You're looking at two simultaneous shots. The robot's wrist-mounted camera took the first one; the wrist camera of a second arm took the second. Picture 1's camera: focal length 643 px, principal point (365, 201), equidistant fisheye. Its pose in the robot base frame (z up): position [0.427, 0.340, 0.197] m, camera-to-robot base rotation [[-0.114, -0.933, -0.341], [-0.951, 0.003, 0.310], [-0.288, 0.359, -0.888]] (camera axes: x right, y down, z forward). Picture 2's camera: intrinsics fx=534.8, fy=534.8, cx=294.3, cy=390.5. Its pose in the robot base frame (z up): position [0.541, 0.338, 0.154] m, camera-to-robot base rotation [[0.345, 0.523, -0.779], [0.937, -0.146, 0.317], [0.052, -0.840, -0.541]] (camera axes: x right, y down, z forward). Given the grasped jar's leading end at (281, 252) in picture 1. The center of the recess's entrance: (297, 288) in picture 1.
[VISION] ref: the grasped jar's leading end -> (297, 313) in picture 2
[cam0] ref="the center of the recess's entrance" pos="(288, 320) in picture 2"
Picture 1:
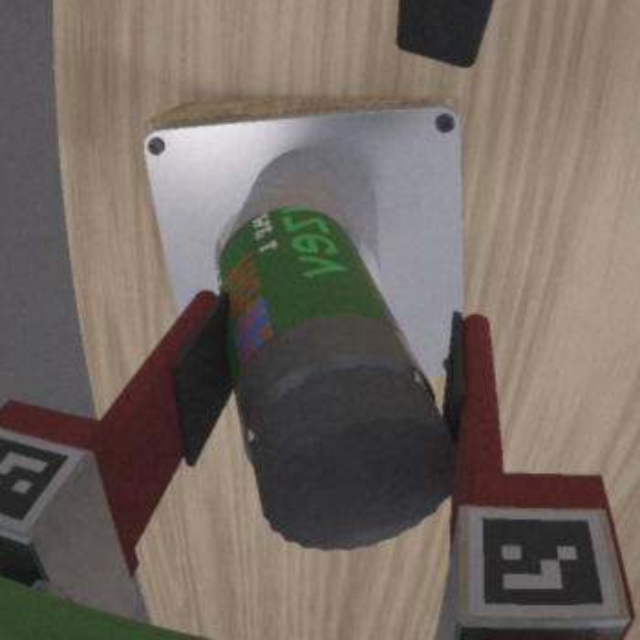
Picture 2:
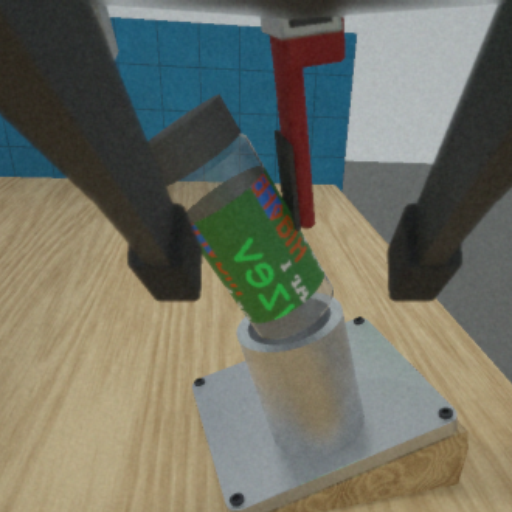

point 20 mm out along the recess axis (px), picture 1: (289, 326)
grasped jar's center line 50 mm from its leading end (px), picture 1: (325, 383)
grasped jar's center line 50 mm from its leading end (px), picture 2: (224, 199)
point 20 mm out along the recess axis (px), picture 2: (277, 277)
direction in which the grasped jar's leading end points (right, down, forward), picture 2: [0.49, 0.69, 0.53]
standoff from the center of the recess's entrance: 11 mm
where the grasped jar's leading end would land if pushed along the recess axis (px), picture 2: (303, 336)
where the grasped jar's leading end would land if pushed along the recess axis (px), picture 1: (286, 235)
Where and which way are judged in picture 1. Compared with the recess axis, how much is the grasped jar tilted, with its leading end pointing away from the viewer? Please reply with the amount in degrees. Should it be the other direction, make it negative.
-1
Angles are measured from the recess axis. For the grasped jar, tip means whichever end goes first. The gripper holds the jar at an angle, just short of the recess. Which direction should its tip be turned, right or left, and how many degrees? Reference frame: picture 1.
Right, 16 degrees
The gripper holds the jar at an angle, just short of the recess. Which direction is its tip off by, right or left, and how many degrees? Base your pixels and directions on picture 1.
Left, 16 degrees
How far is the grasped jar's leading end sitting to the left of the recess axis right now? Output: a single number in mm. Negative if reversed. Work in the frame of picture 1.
6
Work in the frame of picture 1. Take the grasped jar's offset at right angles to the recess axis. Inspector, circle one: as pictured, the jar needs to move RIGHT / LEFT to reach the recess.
Right
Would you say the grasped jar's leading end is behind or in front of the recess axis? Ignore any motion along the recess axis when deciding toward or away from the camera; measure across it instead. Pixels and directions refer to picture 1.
in front
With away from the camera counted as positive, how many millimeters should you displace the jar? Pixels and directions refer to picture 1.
15 mm
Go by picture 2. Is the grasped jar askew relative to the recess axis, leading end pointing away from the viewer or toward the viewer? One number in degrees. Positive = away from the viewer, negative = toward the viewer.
-3
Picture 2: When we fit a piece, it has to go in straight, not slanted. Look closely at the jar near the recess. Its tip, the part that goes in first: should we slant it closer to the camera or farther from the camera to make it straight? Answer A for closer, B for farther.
B
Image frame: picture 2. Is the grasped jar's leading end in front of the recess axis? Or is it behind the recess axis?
in front
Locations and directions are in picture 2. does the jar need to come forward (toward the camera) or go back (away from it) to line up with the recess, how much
back, 15 mm
